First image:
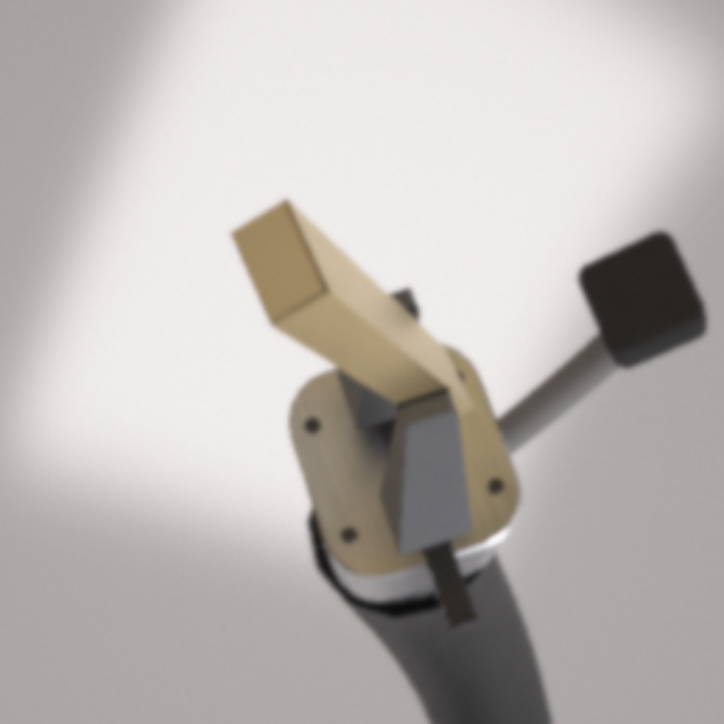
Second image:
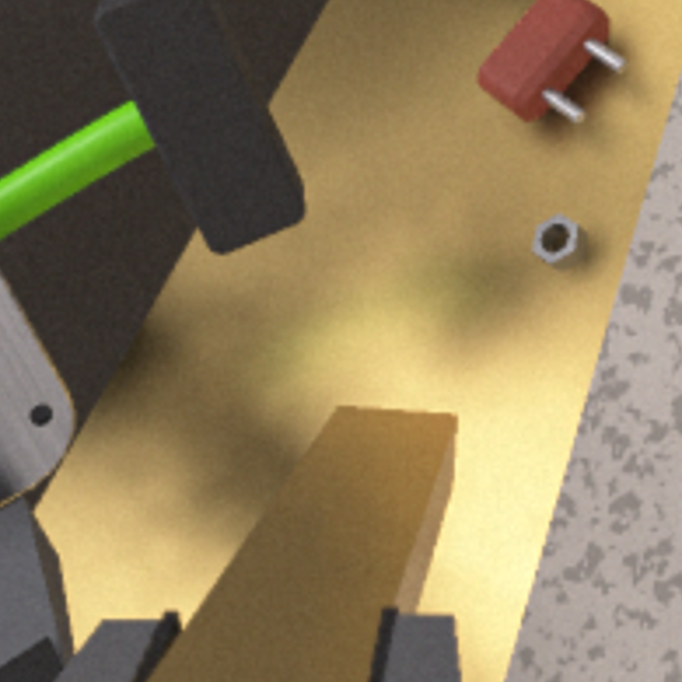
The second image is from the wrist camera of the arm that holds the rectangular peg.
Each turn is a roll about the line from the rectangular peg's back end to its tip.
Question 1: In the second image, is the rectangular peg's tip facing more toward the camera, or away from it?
away
